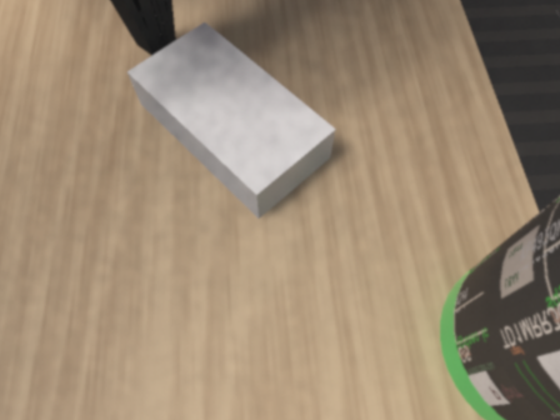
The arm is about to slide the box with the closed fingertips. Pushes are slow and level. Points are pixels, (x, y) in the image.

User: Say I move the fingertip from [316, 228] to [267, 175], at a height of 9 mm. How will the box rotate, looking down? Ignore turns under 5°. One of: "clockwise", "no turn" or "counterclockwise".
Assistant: no turn
